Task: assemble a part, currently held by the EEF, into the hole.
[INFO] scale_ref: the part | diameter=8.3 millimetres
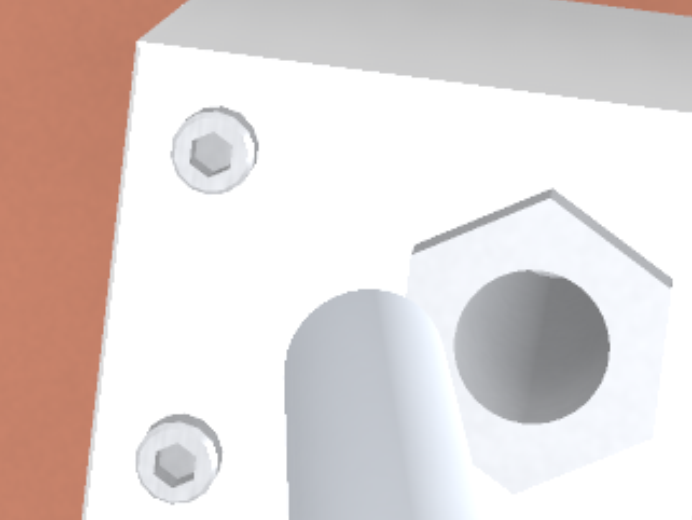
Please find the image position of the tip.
(364, 367)
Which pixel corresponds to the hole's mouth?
(531, 347)
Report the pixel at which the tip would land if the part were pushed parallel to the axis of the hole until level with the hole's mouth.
(394, 296)
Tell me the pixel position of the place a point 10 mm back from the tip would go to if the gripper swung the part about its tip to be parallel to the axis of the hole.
(330, 450)
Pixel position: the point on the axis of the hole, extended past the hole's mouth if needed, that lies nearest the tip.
(516, 424)
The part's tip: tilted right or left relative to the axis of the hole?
Left
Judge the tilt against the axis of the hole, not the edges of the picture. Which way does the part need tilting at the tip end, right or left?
Right
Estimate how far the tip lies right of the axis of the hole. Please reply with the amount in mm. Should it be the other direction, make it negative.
-8
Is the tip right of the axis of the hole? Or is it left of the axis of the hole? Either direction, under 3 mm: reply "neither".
Left
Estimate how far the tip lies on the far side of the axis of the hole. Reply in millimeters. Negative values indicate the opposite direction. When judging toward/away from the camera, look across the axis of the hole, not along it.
0
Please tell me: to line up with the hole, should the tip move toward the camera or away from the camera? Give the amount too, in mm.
0 mm
